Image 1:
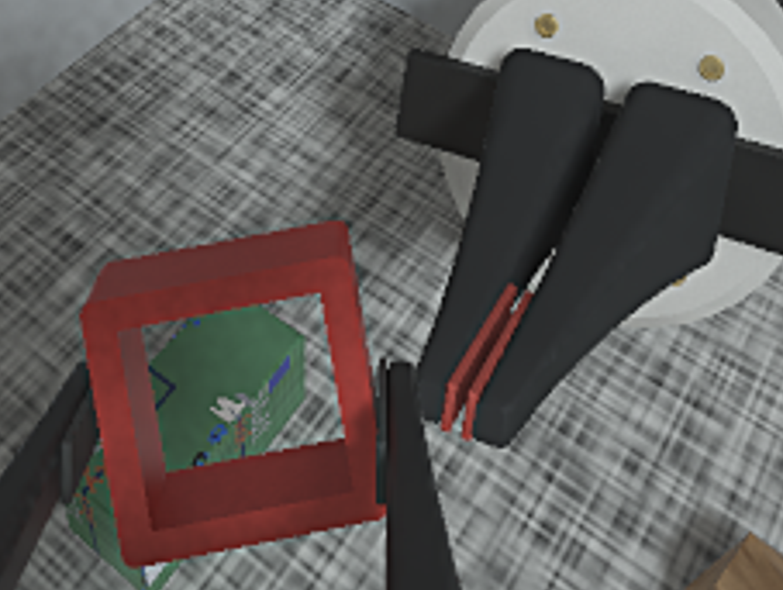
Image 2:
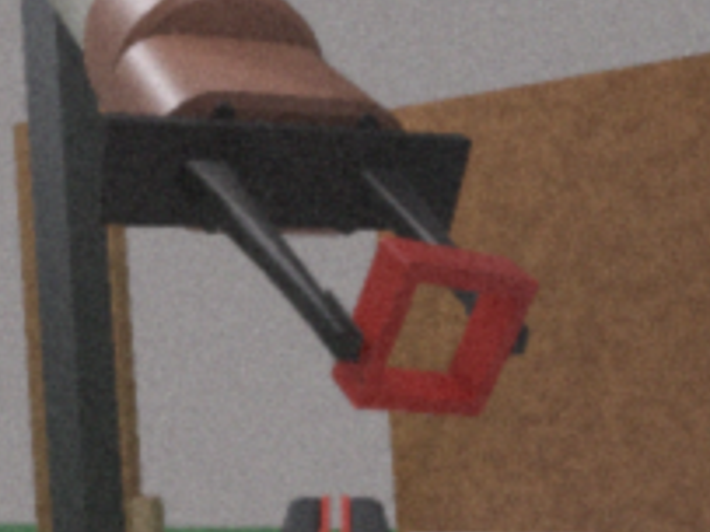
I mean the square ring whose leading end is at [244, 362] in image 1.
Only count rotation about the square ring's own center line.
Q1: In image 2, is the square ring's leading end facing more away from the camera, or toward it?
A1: toward
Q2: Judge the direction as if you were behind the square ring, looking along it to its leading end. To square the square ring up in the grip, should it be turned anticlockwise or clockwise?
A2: clockwise
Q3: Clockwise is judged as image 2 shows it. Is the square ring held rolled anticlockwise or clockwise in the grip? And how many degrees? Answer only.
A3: 10° clockwise
